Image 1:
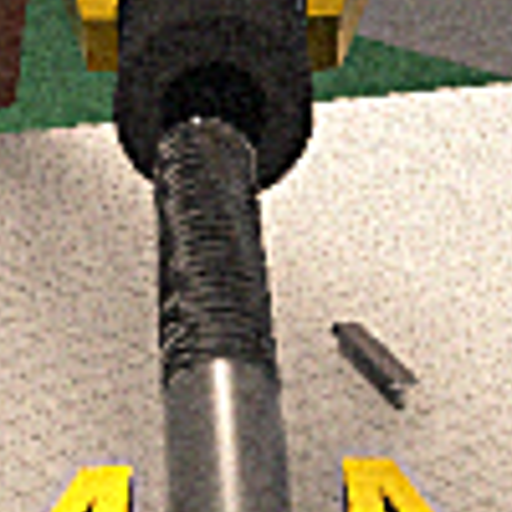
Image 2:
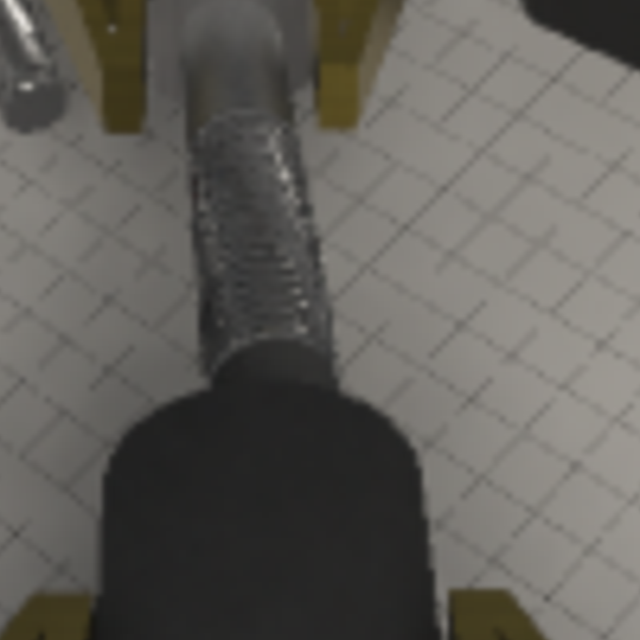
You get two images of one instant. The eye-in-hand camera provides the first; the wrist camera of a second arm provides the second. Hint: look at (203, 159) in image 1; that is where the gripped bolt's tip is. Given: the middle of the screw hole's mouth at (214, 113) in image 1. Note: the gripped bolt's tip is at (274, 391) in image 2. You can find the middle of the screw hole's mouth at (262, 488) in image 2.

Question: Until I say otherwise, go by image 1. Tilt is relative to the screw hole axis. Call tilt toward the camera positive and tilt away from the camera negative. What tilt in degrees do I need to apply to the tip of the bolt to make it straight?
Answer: -11°

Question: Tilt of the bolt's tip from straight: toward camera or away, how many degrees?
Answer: Toward, 11°

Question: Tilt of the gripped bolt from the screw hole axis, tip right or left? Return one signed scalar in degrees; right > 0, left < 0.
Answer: -2

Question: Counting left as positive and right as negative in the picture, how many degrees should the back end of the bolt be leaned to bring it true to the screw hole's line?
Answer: 2°

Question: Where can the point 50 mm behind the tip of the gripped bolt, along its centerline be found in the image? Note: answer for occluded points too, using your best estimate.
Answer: (227, 472)

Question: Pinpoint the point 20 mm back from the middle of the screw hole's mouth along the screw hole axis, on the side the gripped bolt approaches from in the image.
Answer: (215, 182)

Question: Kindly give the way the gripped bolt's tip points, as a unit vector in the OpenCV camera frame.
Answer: [-0.07, -0.62, 0.78]

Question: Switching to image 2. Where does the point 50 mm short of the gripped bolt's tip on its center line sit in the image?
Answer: (240, 120)

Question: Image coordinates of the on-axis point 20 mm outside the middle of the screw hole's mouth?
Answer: (255, 313)

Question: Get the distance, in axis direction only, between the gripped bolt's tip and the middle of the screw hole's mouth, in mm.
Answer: 11.5 mm

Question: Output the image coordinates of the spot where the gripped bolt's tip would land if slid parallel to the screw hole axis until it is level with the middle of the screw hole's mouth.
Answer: (279, 495)

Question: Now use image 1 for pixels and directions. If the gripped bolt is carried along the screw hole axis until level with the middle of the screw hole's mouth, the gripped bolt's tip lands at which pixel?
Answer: (203, 120)
